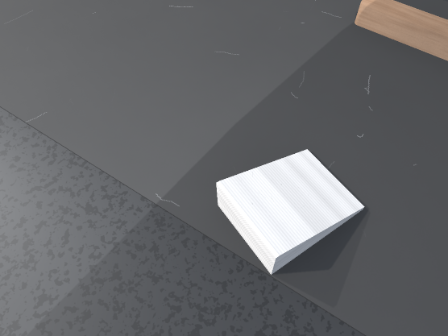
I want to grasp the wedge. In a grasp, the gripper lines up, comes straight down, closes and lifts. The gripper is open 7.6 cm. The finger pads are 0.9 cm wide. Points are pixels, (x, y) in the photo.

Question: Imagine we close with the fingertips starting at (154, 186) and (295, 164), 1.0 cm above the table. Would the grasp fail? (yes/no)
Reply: yes
